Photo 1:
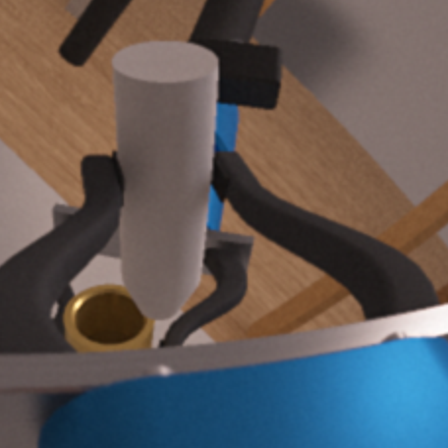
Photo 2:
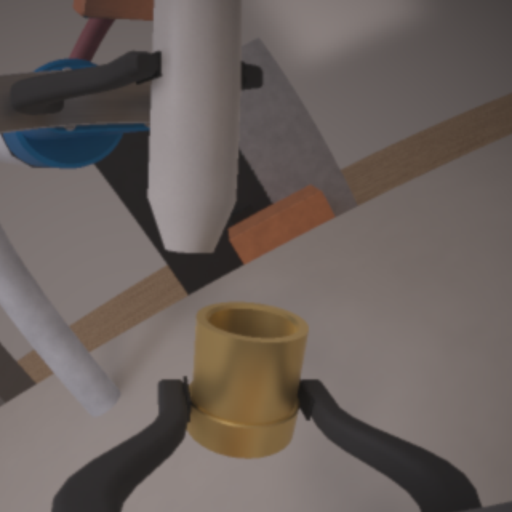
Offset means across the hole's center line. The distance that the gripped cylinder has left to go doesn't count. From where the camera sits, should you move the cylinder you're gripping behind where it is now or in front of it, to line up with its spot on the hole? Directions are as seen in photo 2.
In front
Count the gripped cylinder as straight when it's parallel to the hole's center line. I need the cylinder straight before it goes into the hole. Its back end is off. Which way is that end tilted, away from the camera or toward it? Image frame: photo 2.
Away from the camera.
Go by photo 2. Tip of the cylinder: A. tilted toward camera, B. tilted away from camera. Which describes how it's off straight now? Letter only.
A
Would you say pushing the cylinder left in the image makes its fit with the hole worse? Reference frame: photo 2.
Yes
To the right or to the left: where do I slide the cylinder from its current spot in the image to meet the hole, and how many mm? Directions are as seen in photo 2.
To the right, 18.3 mm
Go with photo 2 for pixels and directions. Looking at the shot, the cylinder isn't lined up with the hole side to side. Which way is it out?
Left
